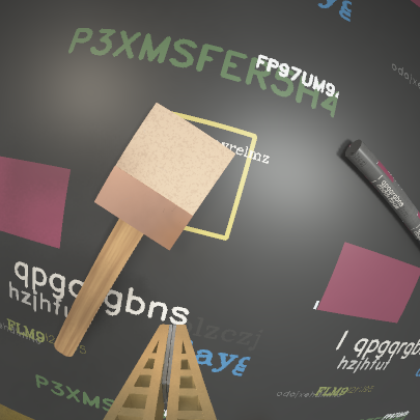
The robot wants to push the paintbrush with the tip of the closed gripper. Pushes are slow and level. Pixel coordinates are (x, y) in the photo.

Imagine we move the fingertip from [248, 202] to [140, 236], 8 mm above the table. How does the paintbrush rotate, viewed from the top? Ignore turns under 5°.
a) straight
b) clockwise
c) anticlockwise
a
